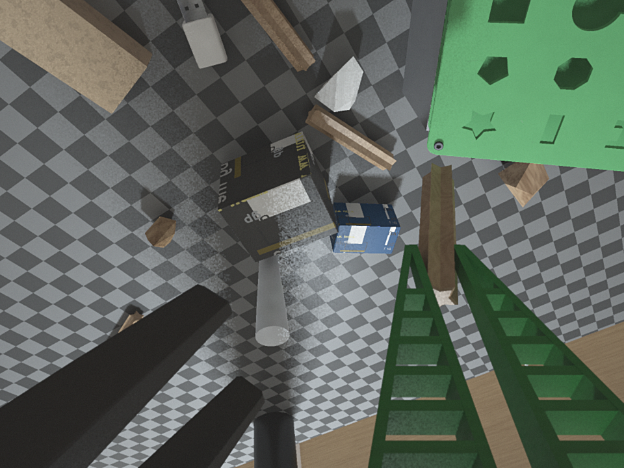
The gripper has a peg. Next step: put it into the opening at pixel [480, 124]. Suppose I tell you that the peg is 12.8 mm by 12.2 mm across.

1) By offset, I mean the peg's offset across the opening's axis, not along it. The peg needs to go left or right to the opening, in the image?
Right
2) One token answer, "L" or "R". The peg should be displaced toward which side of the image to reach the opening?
R
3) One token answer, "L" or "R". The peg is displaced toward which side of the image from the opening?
L
